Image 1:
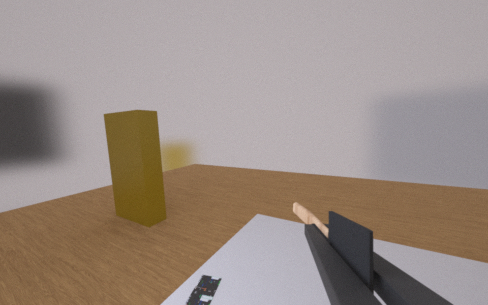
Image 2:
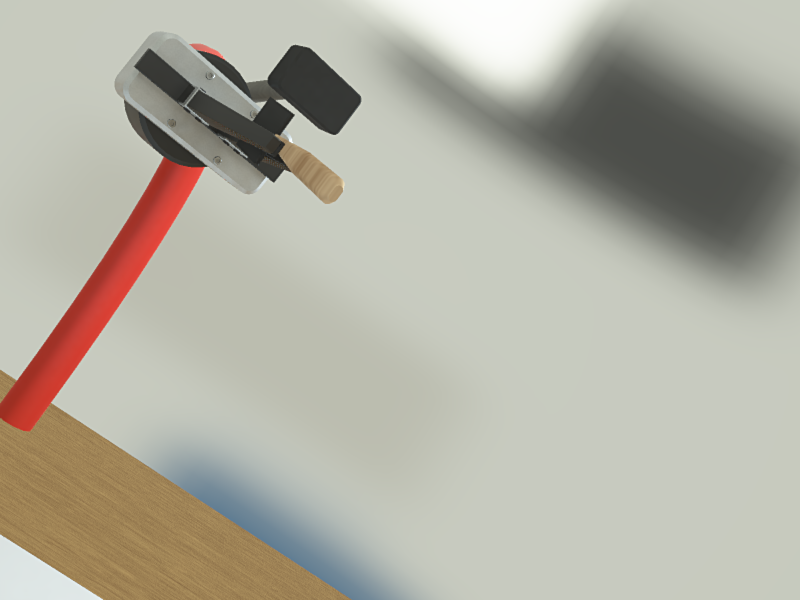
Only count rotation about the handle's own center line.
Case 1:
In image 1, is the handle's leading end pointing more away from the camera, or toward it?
Away
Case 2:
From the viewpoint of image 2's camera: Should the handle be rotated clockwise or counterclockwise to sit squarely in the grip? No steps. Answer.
Clockwise
